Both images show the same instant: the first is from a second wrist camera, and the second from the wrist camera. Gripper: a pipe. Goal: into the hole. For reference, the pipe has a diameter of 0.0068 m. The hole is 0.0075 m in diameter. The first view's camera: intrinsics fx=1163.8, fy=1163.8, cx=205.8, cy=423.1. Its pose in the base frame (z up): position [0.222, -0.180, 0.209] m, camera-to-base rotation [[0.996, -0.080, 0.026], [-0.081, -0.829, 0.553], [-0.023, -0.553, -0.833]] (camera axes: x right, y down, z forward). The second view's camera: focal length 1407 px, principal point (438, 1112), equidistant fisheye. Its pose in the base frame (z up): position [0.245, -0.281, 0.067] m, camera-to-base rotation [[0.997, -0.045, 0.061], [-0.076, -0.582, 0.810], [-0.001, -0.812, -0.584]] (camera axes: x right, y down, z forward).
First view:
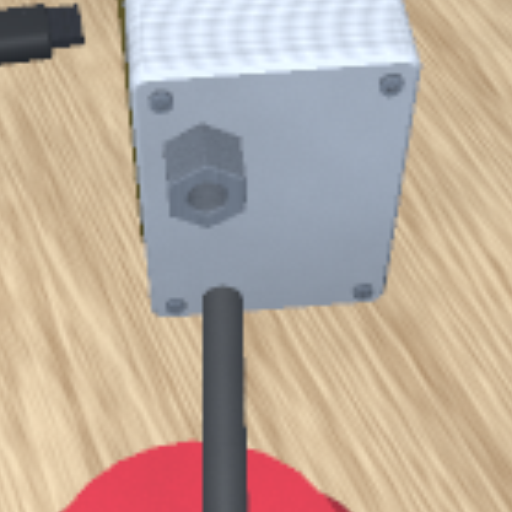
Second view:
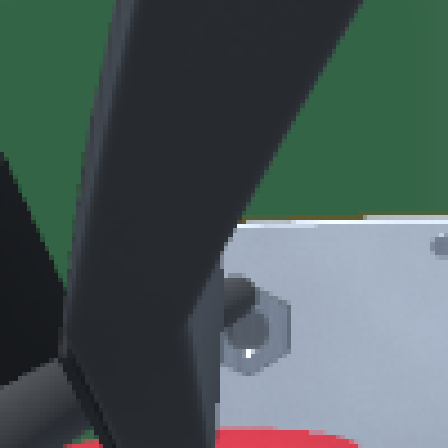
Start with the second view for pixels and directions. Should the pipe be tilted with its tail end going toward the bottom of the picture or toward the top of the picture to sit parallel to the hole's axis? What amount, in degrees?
up, 2°
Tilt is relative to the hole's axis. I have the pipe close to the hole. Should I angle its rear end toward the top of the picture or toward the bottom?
Top
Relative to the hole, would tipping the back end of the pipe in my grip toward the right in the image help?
Yes
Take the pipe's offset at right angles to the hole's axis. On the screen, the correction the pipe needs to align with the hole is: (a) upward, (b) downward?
(b) downward
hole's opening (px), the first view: (207, 199)
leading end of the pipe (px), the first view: (222, 298)
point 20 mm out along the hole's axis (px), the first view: (216, 280)
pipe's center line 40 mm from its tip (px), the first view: (225, 511)
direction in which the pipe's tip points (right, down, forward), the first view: [-0.01, -0.85, 0.53]
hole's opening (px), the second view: (247, 332)
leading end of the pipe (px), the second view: (236, 296)
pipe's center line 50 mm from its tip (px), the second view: (180, 328)
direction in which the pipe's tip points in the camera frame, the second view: [0.00, -0.61, 0.79]
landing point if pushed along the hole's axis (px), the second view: (246, 288)
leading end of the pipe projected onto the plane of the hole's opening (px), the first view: (207, 168)
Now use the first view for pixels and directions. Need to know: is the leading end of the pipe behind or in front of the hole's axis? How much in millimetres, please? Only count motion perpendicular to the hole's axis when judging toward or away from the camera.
in front, 8 mm
